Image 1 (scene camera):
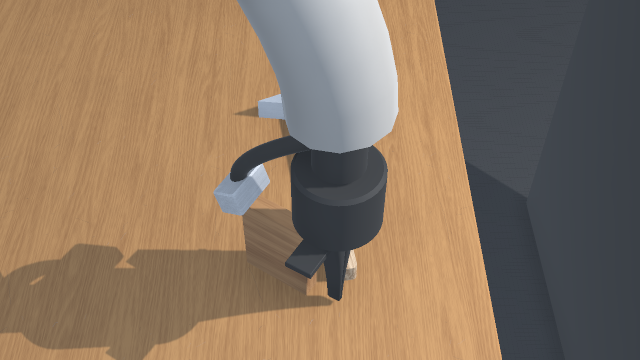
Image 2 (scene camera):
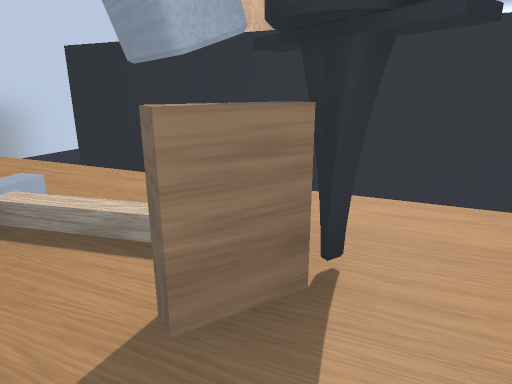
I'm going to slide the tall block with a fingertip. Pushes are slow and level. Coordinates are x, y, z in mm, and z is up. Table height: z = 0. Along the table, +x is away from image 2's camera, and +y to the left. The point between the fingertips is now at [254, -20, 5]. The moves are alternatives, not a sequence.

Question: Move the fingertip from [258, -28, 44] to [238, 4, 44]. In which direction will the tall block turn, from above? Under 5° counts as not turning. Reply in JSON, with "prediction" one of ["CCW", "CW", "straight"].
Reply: {"prediction": "straight"}

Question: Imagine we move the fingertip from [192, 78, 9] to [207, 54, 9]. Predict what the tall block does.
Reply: It slides along with almost no turn.

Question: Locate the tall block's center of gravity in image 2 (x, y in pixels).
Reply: [235, 209]

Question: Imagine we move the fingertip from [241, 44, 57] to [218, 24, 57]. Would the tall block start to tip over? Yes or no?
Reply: Yes

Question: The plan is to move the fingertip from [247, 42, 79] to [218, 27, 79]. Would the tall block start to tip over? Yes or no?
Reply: Yes

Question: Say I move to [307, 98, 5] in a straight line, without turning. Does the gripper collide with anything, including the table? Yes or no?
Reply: Yes

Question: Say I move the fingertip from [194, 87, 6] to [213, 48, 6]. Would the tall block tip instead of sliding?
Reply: No

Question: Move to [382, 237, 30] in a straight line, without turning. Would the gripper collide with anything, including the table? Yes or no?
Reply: Yes

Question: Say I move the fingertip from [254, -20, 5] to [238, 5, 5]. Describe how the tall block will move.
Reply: It slides along with almost no turn.
